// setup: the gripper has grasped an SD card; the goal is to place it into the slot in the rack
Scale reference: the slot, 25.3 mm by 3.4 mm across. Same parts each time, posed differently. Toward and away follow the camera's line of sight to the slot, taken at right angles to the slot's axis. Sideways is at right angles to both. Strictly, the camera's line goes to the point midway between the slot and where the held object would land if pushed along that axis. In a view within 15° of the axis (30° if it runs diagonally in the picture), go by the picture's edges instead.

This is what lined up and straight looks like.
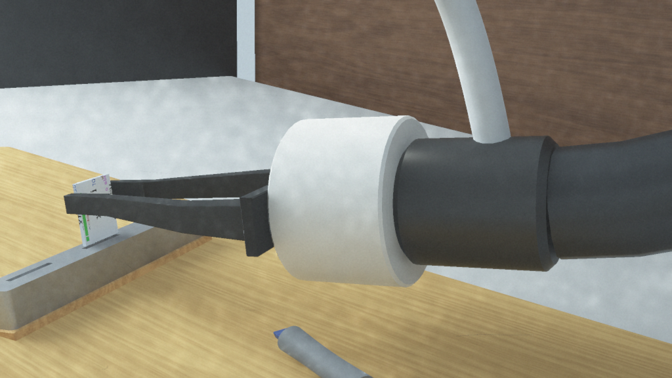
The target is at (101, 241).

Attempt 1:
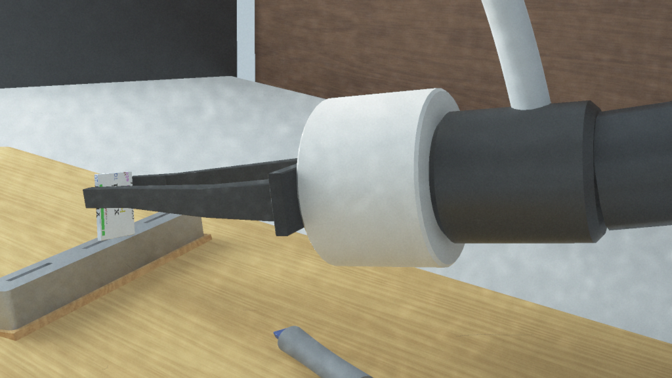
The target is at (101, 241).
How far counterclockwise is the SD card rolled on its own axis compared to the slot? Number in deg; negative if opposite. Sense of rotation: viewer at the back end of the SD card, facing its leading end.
0

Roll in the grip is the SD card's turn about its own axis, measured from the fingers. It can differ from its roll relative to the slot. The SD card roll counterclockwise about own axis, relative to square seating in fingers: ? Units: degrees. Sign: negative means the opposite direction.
0

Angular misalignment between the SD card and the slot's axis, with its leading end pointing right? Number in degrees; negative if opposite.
-6

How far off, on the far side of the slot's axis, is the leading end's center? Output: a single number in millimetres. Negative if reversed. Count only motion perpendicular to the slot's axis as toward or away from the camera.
-17

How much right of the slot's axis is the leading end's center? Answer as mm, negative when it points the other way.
8
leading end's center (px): (116, 237)
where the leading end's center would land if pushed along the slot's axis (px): (118, 246)
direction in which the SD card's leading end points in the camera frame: [0.03, 1.00, 0.08]

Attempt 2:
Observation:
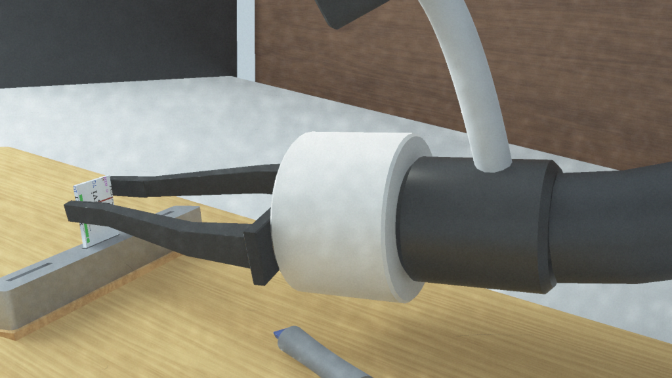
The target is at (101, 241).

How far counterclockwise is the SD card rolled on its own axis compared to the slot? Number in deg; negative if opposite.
0

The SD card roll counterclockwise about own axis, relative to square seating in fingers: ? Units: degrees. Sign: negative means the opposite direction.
0

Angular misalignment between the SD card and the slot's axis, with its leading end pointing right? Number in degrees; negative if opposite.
0

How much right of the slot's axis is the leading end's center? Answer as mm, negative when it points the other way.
0
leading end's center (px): (101, 241)
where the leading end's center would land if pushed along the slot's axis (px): (101, 241)
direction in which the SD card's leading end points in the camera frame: [0.09, 0.97, 0.21]

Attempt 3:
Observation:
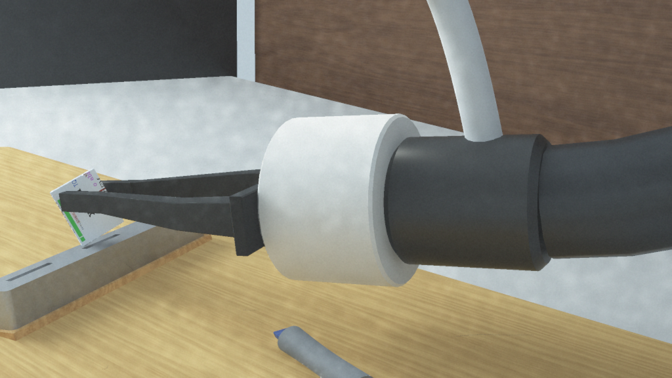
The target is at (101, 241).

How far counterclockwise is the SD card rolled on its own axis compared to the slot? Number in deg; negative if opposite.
-32

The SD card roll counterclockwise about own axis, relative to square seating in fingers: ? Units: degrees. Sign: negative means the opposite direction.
-33

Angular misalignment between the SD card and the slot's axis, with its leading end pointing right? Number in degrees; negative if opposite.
19

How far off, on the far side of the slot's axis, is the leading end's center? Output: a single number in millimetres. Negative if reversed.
-1

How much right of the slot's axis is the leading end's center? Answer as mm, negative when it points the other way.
1
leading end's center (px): (103, 233)
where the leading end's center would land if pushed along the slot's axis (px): (104, 241)
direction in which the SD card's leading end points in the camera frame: [0.37, 0.85, 0.36]

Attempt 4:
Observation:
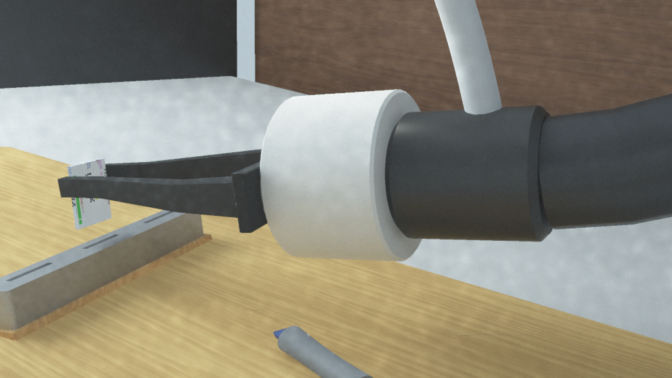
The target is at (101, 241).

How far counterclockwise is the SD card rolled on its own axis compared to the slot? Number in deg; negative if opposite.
0

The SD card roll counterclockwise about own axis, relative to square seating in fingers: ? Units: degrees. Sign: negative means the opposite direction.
0

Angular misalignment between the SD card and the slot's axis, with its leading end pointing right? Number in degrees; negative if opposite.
-2

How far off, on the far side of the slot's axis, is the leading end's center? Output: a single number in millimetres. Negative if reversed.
2

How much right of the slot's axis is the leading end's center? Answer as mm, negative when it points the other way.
-2
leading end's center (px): (94, 223)
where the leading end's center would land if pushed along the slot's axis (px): (97, 241)
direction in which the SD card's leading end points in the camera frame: [0.06, 0.98, 0.20]

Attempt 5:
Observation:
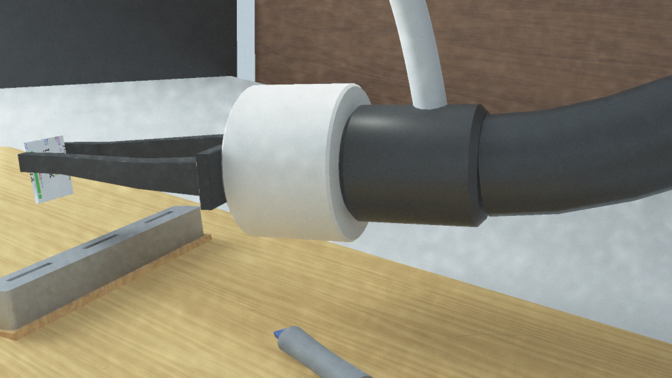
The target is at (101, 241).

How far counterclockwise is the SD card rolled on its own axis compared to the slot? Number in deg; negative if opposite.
-1

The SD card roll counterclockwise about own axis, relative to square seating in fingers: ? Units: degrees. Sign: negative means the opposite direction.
-6

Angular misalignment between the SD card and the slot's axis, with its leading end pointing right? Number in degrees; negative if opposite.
1

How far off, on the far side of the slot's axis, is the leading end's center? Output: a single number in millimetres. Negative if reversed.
23

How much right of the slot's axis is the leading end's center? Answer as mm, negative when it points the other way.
-19
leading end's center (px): (55, 198)
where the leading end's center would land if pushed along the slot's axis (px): (62, 238)
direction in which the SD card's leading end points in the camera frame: [0.12, 0.98, 0.18]

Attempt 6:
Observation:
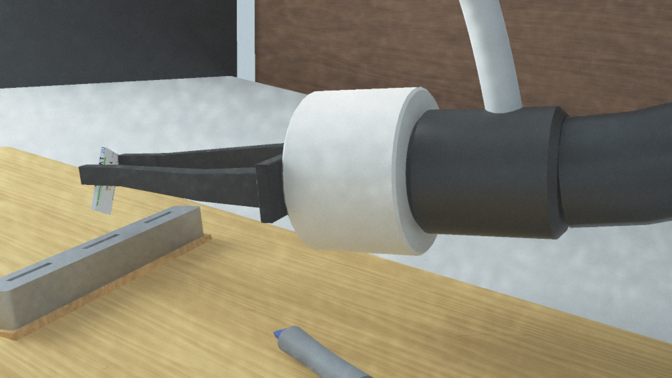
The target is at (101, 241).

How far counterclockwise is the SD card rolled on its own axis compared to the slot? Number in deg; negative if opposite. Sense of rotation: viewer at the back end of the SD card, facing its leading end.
23

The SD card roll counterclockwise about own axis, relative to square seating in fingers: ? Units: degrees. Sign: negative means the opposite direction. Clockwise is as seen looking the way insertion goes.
22

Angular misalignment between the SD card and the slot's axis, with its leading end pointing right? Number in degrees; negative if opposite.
-18

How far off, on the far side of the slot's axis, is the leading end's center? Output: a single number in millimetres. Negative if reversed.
0

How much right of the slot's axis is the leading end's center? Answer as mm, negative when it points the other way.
2
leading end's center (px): (101, 212)
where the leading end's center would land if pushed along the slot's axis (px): (105, 240)
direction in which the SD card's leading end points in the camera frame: [-0.13, 0.98, -0.13]

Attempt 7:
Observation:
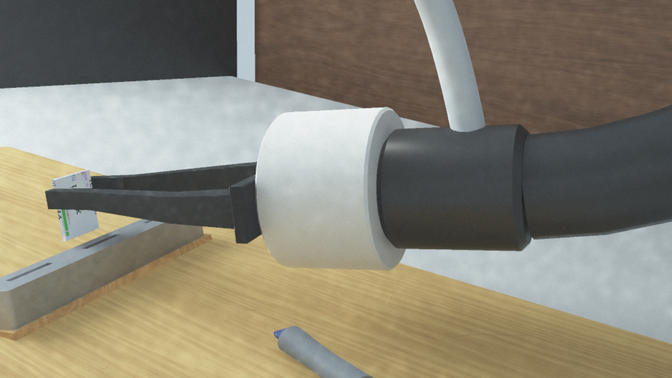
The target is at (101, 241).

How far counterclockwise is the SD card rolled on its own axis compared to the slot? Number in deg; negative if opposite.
0

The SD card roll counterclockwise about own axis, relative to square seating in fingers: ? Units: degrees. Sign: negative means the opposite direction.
-4

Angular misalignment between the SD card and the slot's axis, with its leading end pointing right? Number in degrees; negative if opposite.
0

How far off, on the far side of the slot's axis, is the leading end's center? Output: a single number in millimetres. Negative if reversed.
9

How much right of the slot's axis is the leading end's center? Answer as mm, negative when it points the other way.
-9
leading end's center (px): (81, 234)
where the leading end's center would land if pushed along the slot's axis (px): (82, 240)
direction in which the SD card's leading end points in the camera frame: [0.09, 0.97, 0.21]
